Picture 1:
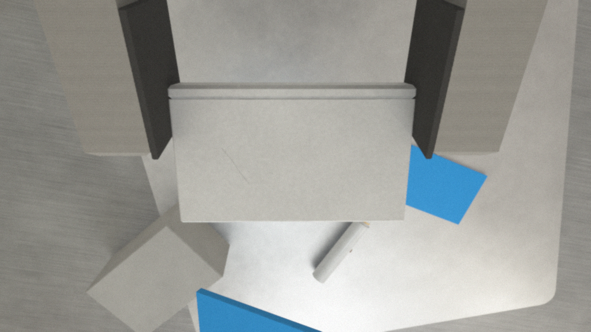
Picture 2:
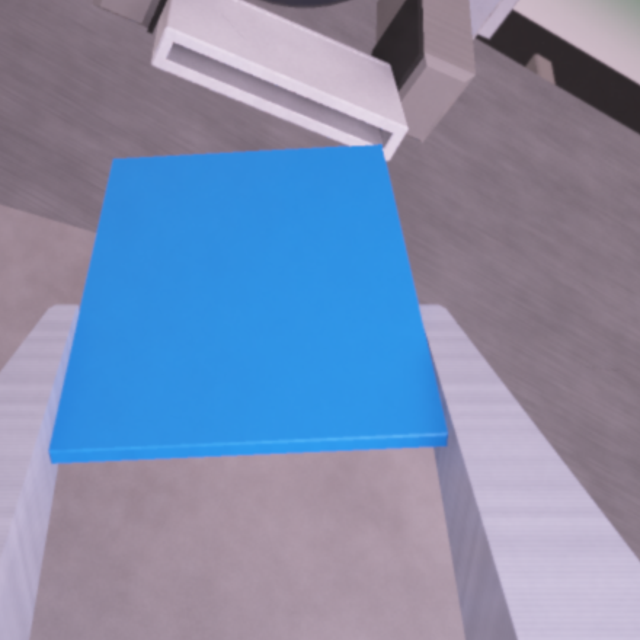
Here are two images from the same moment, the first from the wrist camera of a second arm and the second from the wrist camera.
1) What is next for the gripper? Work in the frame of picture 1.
Turn the held piece 28° clockwise, as seen from its back end. Shift the held piece 0.0071 m right. Then push it straight in.
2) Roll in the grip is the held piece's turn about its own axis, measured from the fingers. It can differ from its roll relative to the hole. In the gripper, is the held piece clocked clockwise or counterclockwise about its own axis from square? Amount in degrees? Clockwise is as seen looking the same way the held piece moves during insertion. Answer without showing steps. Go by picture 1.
4° counterclockwise
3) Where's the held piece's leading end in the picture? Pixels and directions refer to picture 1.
(264, 313)
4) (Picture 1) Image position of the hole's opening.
(292, 214)
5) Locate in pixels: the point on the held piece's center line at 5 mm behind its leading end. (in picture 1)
(265, 329)
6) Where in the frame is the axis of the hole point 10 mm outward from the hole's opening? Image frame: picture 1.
(292, 252)
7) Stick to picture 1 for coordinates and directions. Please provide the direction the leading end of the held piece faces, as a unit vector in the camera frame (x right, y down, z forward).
[0.00, -0.96, -0.29]
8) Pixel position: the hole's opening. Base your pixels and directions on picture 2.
(282, 97)
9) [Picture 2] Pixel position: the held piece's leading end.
(247, 156)
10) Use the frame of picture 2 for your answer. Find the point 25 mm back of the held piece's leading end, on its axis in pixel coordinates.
(247, 242)
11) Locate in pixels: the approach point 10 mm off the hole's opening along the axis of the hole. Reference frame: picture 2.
(283, 122)
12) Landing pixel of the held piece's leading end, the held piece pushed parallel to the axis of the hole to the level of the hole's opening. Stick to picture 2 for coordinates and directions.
(247, 83)
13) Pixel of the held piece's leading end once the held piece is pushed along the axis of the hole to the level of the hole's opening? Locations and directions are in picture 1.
(262, 214)
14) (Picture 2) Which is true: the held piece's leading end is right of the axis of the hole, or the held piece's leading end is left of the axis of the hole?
Left
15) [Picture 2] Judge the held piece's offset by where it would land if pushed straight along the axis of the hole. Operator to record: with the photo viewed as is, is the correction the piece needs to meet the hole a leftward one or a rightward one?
Rightward
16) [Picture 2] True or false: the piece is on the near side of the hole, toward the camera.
True
